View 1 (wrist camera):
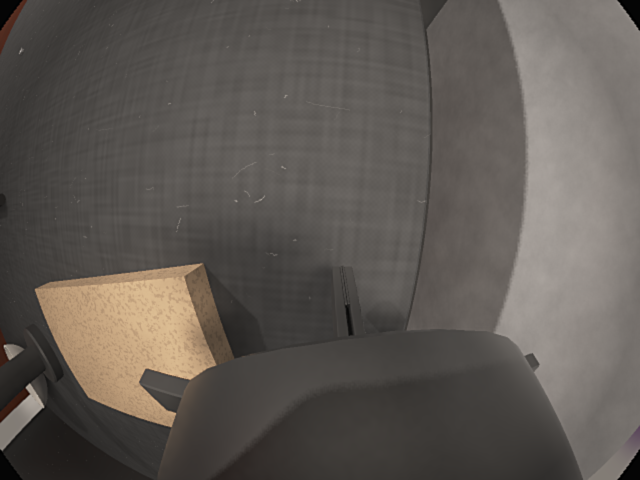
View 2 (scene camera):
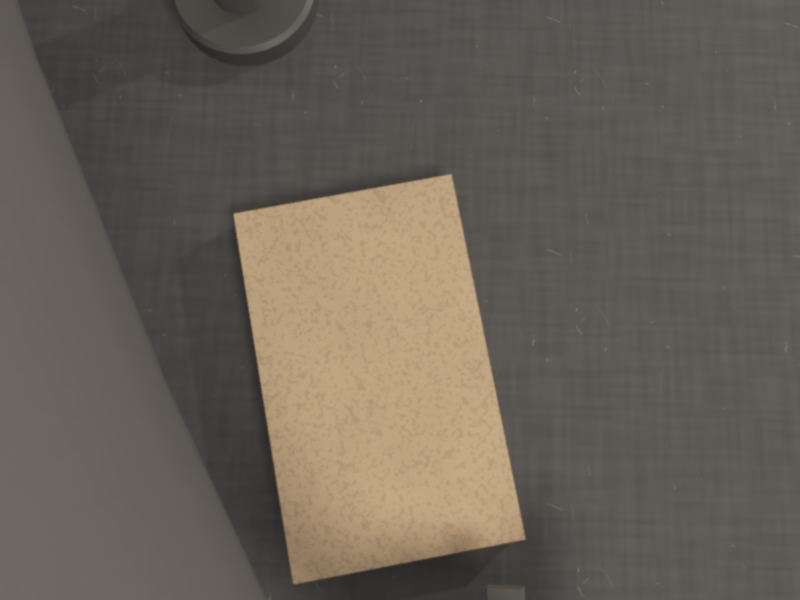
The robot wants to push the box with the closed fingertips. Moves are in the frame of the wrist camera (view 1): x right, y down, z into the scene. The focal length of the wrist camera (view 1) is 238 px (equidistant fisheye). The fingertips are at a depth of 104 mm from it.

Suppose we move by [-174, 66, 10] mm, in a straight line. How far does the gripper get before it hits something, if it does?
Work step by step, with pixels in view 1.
Path of the gripper's tip: [340, 279] to [103, 349]
Height above the table: 16 mm to 18 mm
After 69 mm, a finger hits the box at [205, 340].
Answer: About 69 mm

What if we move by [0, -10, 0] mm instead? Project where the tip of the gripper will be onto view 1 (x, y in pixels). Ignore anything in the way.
[341, 256]

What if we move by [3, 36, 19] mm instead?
[343, 336]

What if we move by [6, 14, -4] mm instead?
[354, 312]
